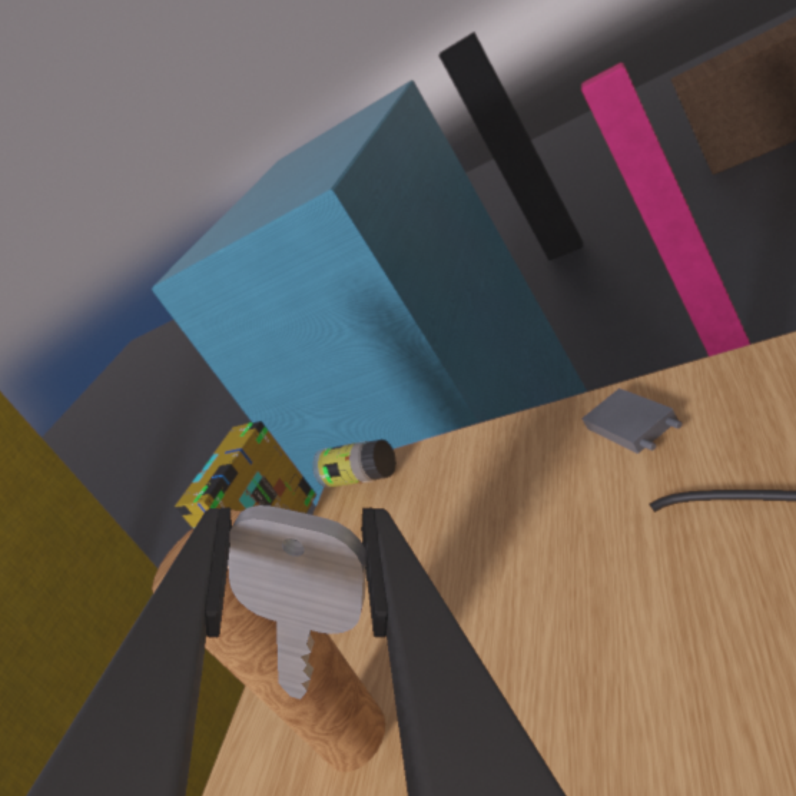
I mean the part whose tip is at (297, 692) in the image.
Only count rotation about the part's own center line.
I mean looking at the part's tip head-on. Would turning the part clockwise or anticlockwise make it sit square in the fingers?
clockwise
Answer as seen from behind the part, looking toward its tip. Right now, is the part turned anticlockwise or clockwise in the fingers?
clockwise
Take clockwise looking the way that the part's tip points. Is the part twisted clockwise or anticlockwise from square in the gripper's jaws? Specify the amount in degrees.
17° clockwise
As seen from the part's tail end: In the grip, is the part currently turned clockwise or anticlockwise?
clockwise
